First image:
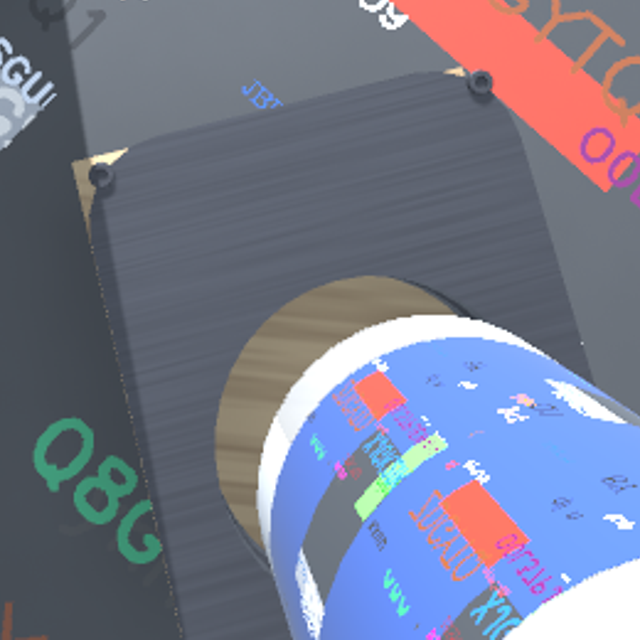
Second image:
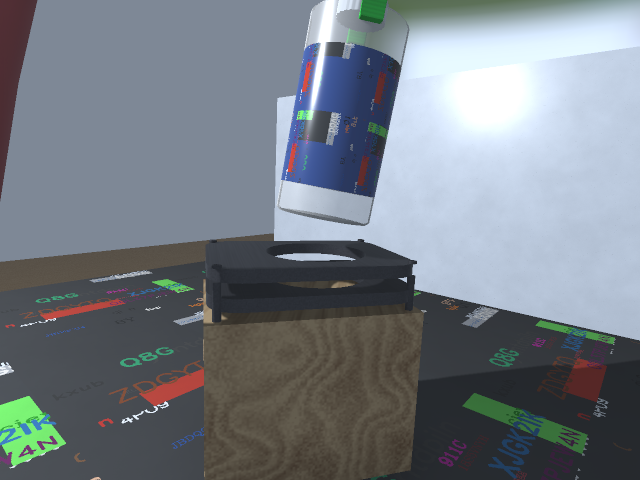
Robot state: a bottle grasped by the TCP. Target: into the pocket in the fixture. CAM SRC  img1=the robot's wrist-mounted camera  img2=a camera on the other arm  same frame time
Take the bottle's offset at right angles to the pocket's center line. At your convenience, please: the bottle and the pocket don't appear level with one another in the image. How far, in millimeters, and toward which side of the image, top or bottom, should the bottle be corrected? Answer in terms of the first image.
Toward the top, 4 mm
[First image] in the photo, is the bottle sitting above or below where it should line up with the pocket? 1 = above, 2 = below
2
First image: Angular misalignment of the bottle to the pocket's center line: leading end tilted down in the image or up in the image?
up
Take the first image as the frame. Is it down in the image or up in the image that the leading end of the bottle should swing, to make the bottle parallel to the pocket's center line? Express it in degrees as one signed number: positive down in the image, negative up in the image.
9
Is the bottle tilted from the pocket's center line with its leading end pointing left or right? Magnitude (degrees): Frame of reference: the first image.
left, 1°
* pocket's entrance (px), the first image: (380, 445)
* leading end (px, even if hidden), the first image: (430, 488)
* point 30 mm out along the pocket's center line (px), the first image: (415, 473)
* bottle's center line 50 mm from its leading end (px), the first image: (526, 617)
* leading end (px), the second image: (322, 216)
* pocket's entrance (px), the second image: (315, 251)
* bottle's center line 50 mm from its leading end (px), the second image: (336, 144)
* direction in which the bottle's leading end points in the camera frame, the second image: [-0.19, 0.97, 0.12]
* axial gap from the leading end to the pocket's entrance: 24 mm
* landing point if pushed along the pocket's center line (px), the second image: (321, 250)
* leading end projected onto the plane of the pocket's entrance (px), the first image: (401, 464)
